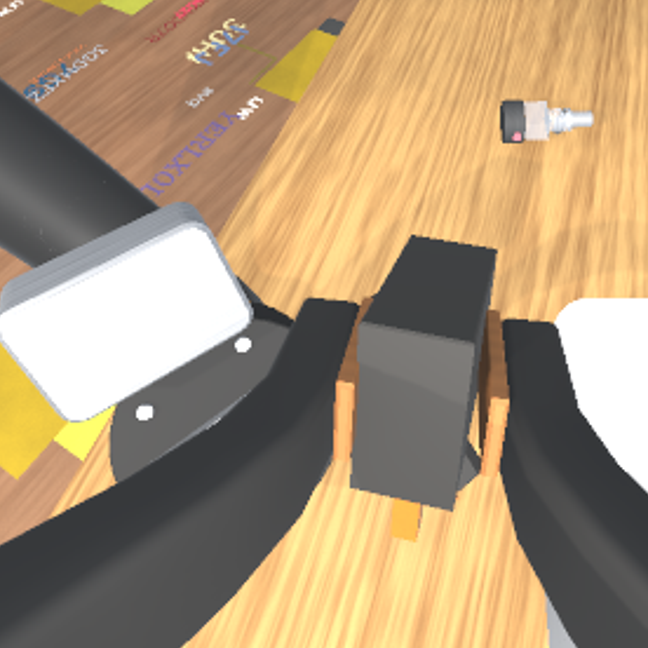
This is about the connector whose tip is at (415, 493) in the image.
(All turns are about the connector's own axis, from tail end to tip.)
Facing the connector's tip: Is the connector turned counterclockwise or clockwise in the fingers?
counterclockwise

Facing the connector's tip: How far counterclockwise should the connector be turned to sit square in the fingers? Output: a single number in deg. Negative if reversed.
-8

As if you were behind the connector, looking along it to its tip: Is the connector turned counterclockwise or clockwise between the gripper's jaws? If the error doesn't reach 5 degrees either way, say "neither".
clockwise

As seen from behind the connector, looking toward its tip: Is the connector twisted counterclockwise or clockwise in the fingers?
clockwise
